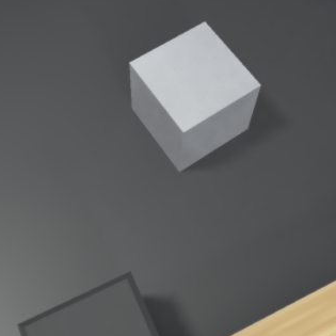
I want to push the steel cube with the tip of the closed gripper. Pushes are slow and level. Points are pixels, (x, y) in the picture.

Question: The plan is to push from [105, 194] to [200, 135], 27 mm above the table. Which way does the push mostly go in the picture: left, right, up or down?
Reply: right

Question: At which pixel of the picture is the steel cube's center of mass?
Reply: [192, 97]

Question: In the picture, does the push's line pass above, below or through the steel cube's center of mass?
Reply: Below it

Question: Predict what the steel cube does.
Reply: It slides, and turns counterclockwise by about 25° (seen from above).
